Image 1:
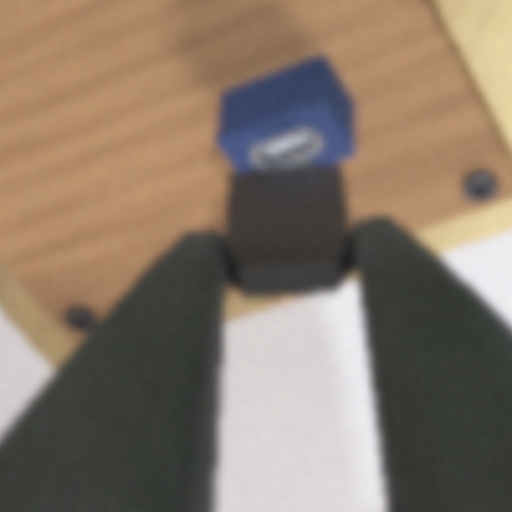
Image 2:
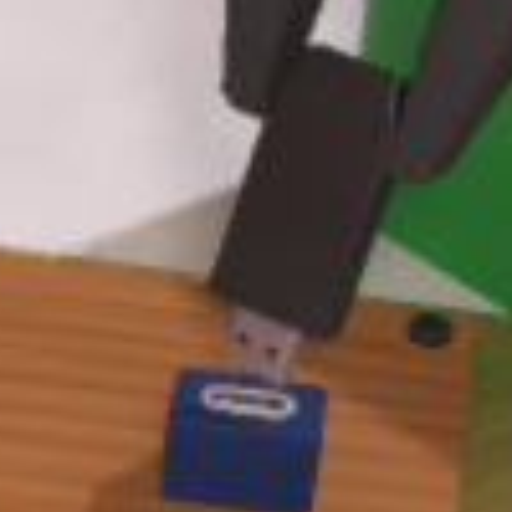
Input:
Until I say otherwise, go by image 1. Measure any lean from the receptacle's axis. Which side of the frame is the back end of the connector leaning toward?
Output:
Right
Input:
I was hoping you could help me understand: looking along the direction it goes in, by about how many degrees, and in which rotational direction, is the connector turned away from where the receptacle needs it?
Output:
21.9° clockwise
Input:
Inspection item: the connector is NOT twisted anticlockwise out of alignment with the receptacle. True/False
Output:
True
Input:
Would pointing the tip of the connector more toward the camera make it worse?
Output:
No
